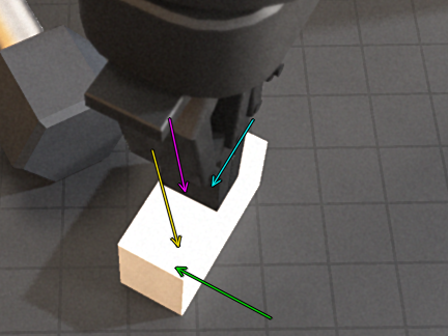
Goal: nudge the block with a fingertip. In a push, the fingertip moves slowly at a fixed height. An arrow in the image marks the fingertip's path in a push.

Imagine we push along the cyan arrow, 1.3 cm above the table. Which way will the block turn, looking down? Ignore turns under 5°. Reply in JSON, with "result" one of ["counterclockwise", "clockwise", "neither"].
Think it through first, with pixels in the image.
The push goes from [253, 119] to [212, 185].
In the image, it goes mostly down.
The center of mass is at [193, 212]. Projected to the push's height, it's at [192, 219].
The push's line passes through the center of mass.
Pushing down, through the center of mass, slides it with almost no turn.
Answer: {"result": "neither"}
